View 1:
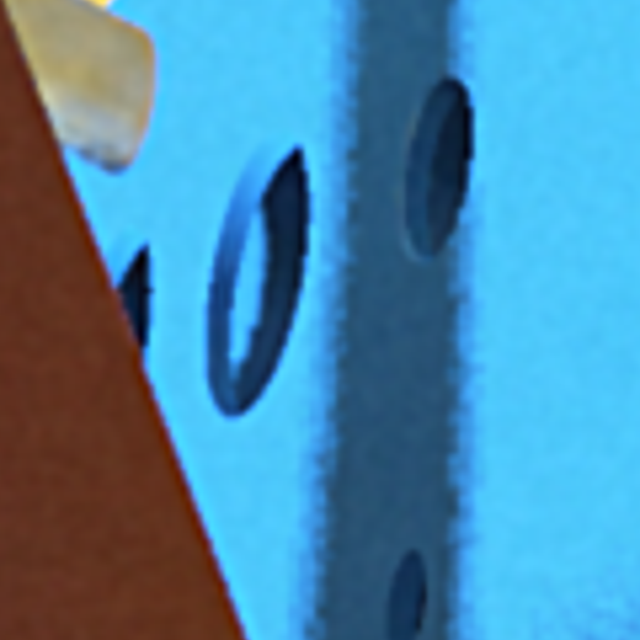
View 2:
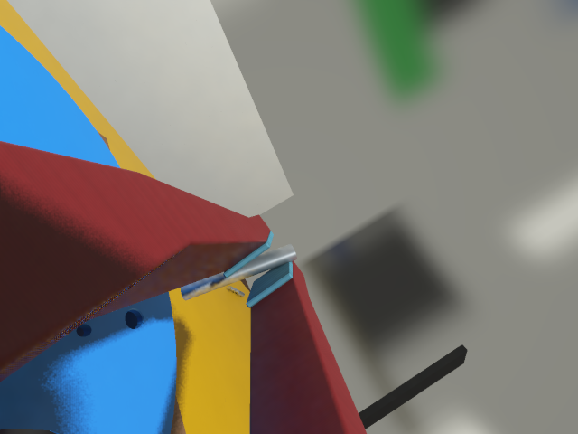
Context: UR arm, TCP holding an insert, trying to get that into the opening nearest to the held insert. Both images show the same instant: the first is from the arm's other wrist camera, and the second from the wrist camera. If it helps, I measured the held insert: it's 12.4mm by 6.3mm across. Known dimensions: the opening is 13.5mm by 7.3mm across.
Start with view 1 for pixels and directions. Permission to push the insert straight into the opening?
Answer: Not yet. Tilt the insert's back end 2.9° toward the bottom of the picture and 2.5° nearer to the camera, pivoting on its tip. Twist it 16.6° clockwise, as seen from its back end. Shift the insert 4.2 mm toward the top of the picture and 0.7 mm nearer to the camera. Then guide it straight in.
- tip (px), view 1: [128, 100]
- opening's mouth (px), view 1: [434, 163]
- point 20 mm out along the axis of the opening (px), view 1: [183, 50]
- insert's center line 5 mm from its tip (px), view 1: [60, 65]
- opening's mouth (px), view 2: [134, 318]
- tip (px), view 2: [184, 291]
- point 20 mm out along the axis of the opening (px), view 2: [185, 300]
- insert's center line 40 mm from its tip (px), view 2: [285, 254]
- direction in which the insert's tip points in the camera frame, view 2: [-0.94, 0.33, -0.12]
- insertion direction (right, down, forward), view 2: [-0.94, 0.34, -0.05]
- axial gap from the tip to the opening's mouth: 21.7 mm
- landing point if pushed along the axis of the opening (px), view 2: [129, 311]
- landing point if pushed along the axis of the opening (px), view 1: [403, 220]
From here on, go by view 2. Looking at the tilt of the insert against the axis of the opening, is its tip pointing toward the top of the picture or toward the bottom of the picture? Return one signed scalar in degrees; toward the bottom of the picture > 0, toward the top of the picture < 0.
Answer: 0.0
